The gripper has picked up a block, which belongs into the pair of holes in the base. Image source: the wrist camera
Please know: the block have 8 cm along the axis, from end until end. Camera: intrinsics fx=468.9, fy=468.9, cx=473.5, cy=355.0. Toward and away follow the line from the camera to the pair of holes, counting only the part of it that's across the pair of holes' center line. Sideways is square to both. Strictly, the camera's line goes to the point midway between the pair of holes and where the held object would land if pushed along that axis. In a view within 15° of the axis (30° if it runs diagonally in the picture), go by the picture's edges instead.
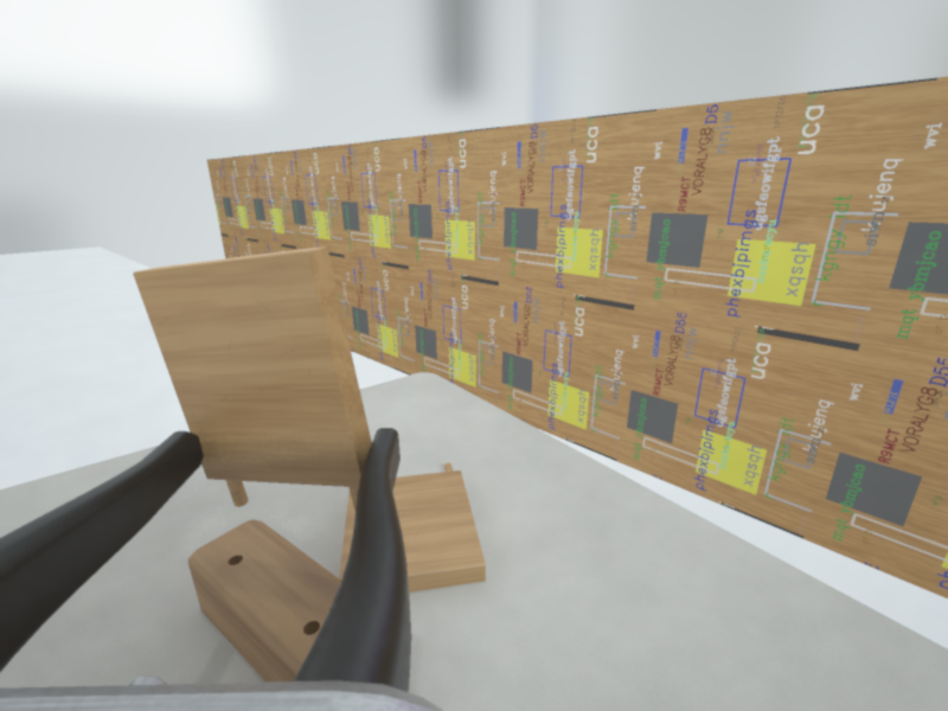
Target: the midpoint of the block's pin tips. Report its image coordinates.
(299, 508)
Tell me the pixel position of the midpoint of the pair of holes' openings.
(270, 591)
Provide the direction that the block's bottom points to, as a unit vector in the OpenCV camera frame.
[0.13, 0.94, 0.31]
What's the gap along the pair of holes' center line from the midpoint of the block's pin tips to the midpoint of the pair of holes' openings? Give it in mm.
30.2 mm
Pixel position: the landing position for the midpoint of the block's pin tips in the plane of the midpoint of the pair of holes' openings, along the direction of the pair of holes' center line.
(311, 580)
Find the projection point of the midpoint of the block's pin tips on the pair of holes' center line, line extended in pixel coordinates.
(255, 517)
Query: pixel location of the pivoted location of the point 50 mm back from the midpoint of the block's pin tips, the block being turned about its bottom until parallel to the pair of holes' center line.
(275, 363)
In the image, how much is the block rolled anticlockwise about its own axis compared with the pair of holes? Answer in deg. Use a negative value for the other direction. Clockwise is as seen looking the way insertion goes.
21
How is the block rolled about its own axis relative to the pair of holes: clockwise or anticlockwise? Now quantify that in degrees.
anticlockwise, 21 deg
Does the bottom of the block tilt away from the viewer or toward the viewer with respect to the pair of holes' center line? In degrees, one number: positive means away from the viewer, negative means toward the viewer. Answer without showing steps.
-5
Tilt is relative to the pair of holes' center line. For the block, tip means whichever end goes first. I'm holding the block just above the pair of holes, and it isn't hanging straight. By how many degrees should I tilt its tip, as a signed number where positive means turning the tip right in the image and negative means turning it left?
-6°
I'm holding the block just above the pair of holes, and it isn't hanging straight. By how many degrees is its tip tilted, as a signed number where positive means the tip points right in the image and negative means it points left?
6°
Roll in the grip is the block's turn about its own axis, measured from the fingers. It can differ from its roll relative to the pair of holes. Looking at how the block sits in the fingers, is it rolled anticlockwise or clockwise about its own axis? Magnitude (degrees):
clockwise, 17 deg
